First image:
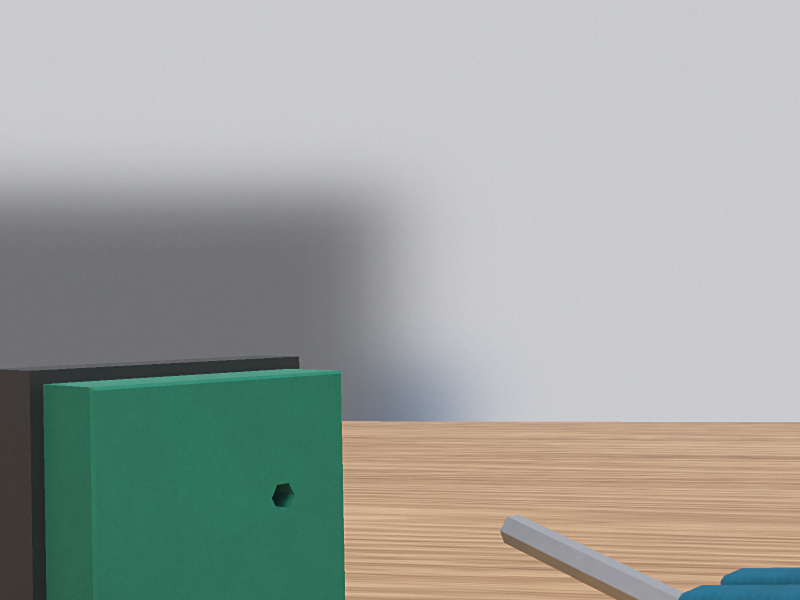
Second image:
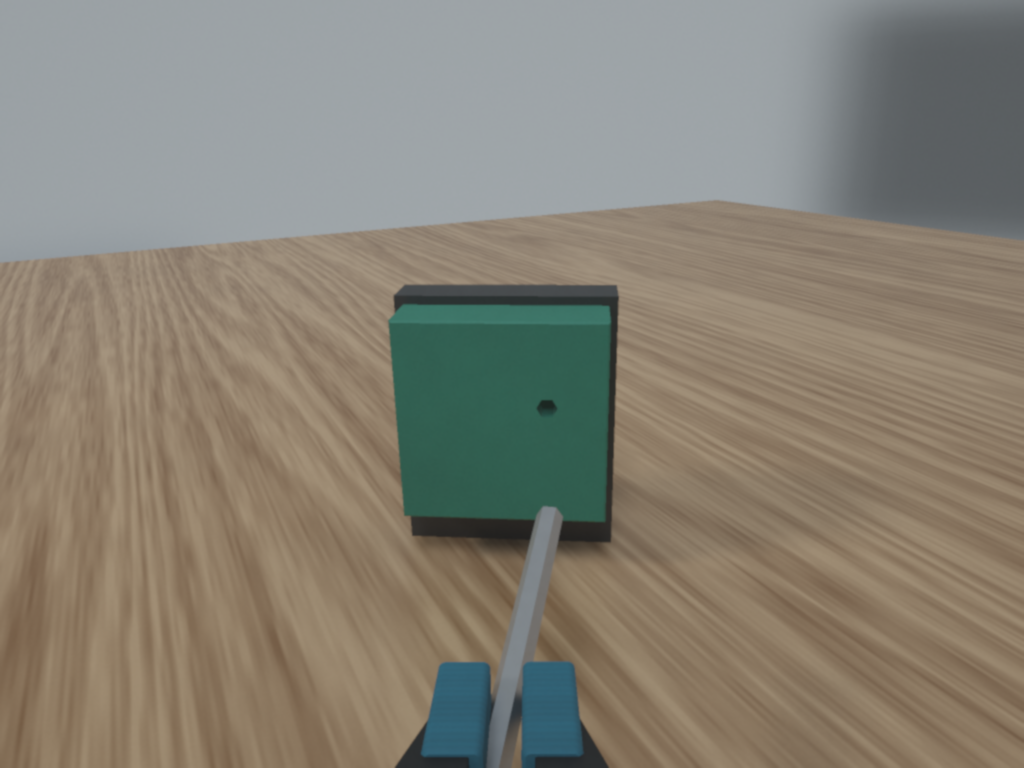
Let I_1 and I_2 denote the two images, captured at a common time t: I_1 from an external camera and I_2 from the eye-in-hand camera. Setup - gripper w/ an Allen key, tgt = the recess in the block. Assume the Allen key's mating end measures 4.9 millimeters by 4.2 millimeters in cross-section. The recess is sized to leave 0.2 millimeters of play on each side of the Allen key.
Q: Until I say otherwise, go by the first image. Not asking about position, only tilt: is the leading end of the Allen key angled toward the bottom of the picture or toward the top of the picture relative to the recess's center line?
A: Up
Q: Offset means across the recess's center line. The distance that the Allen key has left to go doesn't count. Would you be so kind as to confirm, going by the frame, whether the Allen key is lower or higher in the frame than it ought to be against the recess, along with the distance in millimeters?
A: Higher, 0.7 mm
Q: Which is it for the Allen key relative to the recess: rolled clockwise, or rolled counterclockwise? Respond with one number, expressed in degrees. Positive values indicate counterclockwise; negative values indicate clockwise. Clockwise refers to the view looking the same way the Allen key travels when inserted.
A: 0
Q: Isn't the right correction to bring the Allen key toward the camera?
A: Yes
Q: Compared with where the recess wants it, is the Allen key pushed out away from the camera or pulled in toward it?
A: Pushed out
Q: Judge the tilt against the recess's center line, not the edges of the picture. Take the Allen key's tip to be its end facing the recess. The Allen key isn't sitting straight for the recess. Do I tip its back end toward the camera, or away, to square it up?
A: Away
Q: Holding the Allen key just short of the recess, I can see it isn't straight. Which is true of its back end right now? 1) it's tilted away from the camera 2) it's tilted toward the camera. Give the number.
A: 2
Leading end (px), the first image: [510, 527]
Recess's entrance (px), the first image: [283, 496]
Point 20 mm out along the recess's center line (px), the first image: [357, 508]
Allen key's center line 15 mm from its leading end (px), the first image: [581, 563]
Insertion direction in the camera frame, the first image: [-0.70, 0.02, 0.71]
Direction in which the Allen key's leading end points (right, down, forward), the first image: [-0.61, -0.18, 0.77]
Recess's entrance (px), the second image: [546, 408]
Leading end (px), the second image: [550, 514]
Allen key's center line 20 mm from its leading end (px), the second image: [531, 597]
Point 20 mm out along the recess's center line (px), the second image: [542, 442]
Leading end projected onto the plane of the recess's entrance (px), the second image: [560, 409]
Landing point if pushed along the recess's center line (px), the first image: [297, 494]
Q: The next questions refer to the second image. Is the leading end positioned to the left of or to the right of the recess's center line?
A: Right
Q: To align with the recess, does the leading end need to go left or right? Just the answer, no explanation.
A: Left
